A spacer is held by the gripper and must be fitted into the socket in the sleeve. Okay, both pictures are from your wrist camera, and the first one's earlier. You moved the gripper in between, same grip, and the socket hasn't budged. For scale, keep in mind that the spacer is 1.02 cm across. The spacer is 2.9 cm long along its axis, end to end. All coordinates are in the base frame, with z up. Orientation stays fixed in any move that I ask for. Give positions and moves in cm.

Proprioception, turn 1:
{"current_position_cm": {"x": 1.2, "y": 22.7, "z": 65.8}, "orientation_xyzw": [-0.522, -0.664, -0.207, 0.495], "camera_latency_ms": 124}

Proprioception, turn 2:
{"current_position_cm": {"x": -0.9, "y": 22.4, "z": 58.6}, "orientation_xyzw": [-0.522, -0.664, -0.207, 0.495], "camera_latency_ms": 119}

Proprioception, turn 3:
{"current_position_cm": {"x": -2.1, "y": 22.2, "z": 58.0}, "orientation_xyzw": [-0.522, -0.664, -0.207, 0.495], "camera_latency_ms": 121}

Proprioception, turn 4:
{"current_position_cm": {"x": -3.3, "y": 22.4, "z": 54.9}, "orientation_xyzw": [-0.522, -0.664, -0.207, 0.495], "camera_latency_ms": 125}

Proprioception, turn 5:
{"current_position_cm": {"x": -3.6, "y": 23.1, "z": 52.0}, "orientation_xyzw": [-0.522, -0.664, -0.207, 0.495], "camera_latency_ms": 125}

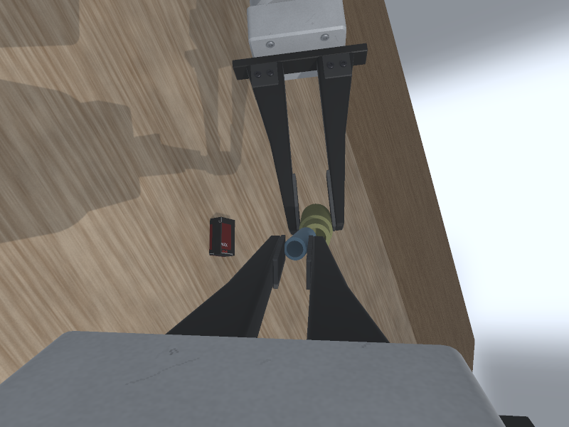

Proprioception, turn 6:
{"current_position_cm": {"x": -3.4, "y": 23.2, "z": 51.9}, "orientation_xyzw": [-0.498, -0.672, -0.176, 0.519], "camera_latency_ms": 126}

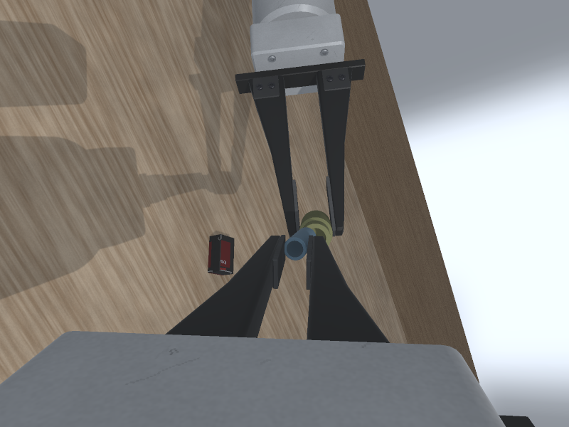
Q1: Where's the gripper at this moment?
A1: {"x": -3.4, "y": 23.2, "z": 51.9}

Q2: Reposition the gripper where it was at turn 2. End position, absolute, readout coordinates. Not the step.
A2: {"x": -0.9, "y": 22.4, "z": 58.6}
